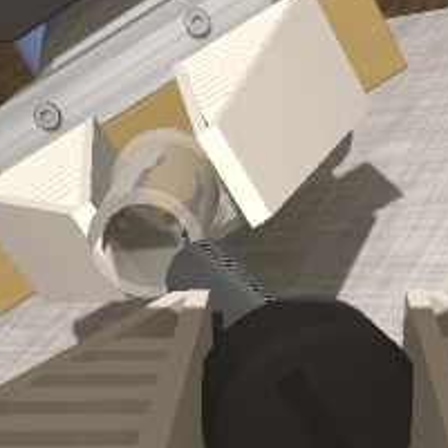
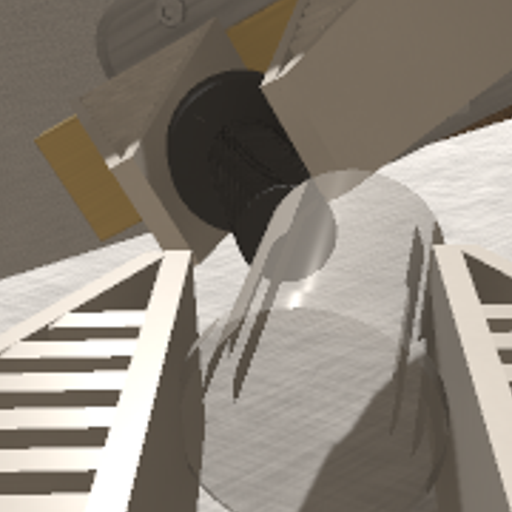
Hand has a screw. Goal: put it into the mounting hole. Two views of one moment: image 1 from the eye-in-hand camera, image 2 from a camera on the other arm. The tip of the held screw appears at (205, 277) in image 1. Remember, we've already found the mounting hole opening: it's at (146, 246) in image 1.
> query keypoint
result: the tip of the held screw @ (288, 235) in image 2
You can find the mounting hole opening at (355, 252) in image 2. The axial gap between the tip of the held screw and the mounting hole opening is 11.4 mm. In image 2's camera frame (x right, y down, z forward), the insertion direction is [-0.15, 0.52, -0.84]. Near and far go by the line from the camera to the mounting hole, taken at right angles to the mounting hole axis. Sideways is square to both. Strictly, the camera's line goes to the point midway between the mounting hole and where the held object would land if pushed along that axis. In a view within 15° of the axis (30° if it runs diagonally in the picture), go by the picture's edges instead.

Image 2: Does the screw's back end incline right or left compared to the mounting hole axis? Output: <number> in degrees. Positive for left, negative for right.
+15
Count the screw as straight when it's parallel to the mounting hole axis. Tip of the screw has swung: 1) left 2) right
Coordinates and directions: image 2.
2
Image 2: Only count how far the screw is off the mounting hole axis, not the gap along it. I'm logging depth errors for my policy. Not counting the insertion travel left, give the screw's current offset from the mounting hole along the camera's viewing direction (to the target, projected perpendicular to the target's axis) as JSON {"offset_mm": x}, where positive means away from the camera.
{"offset_mm": 6.2}
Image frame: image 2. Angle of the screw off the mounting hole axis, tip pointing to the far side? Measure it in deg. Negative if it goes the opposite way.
-14
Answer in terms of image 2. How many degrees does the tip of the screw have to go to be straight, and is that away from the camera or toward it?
14°, away from the camera
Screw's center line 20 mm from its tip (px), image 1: (254, 340)
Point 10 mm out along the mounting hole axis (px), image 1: (133, 275)
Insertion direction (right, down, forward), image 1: [-0.03, -0.48, 0.88]
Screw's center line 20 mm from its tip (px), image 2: (261, 183)
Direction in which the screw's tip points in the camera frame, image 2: [0.17, 0.39, -0.90]
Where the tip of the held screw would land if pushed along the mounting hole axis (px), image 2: (266, 290)
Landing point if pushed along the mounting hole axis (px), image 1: (213, 244)
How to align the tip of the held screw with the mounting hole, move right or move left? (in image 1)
Left
